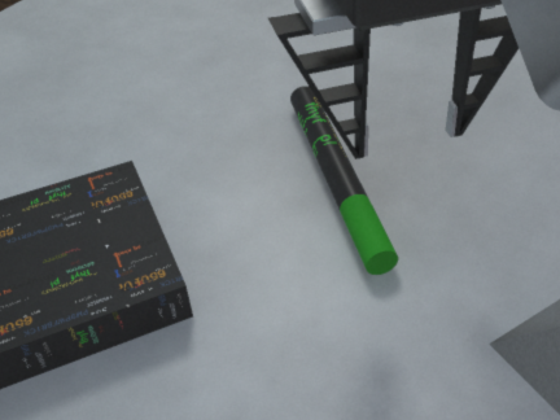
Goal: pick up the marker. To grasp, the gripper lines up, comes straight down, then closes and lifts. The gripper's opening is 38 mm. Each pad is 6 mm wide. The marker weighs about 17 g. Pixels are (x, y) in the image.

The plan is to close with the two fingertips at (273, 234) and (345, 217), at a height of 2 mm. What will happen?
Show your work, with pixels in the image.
Way in: a finger hits the marker at (357, 199).
Answer: A finger hits the marker on the way in.
